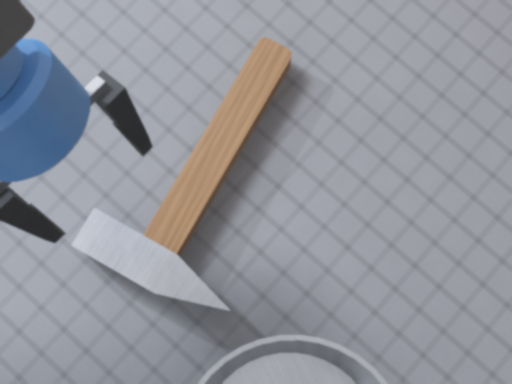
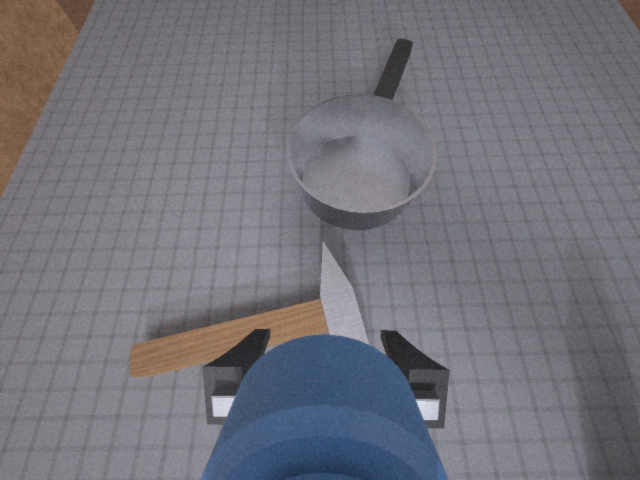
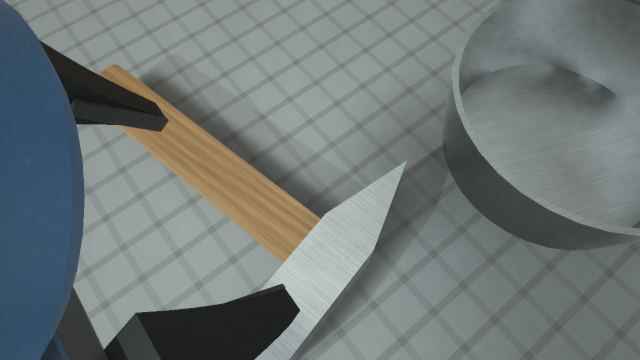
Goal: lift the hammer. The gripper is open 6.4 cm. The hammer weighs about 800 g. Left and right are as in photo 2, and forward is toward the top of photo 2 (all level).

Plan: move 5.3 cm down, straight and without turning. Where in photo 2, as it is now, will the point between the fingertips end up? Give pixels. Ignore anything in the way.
[325, 341]

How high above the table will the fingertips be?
7.2 cm

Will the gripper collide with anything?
No

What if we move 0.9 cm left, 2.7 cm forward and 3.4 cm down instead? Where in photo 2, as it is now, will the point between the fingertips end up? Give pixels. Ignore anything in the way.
[312, 299]

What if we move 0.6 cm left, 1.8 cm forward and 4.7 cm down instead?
[316, 314]

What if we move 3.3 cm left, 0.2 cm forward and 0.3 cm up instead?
[267, 329]

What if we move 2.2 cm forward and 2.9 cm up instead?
[324, 281]

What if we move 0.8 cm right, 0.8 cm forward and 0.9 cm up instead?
[339, 317]

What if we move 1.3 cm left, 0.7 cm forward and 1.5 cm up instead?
[301, 317]

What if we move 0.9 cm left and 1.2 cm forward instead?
[309, 312]
